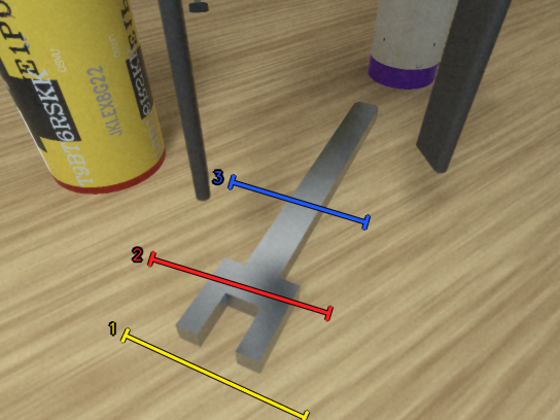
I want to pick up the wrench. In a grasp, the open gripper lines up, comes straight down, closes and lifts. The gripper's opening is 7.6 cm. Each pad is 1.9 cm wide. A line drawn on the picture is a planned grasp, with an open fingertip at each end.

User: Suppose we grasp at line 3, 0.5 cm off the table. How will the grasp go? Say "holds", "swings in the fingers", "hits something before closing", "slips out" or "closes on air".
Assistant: holds
